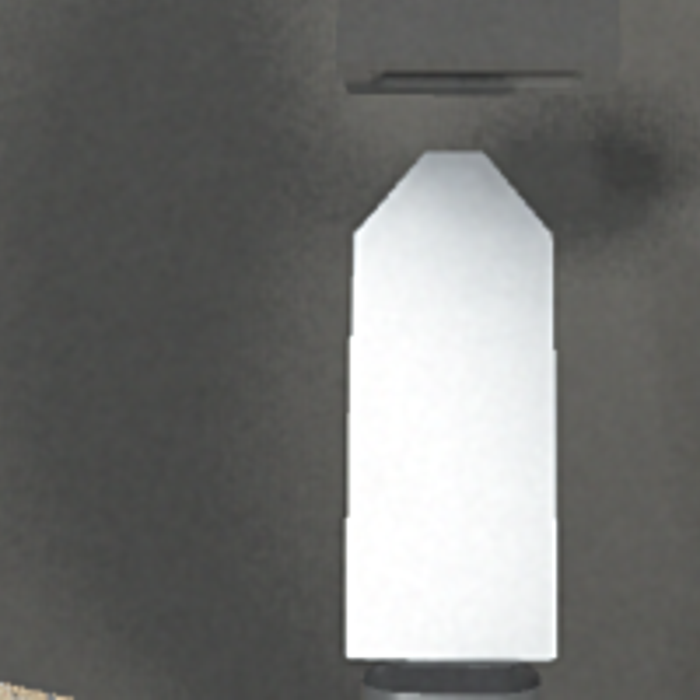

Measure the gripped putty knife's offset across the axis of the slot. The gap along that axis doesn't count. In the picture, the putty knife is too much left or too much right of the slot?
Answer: Too much left

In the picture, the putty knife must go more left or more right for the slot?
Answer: More right

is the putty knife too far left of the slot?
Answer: yes

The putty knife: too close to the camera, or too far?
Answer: Too close
